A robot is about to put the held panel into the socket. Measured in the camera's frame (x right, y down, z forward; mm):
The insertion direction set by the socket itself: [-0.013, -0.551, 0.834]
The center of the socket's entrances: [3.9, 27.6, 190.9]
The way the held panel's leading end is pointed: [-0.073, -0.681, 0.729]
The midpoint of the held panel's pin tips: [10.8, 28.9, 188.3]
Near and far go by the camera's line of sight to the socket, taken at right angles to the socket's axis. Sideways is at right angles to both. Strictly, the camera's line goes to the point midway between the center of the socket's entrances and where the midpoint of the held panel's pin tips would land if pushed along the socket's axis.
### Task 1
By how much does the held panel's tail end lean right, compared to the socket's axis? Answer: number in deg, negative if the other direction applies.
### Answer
2.8
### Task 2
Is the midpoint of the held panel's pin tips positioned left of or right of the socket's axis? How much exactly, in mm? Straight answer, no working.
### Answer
Right, 6.9 mm
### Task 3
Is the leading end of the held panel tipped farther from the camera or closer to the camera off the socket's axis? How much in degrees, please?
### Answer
Closer, 9.8°
